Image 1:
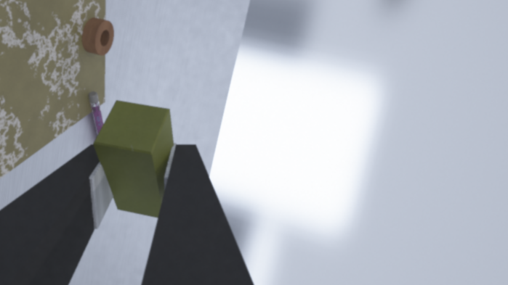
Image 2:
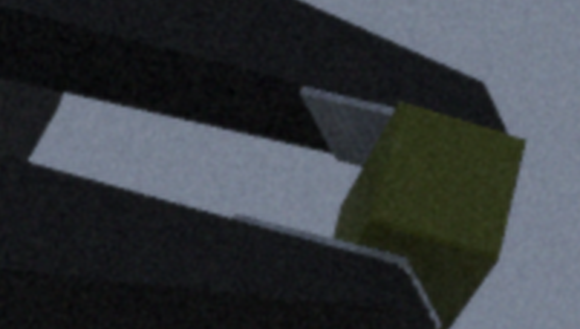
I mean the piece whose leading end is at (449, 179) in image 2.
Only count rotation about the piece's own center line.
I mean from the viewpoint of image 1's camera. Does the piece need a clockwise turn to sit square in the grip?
No

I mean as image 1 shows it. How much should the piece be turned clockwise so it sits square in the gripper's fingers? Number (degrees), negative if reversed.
-12
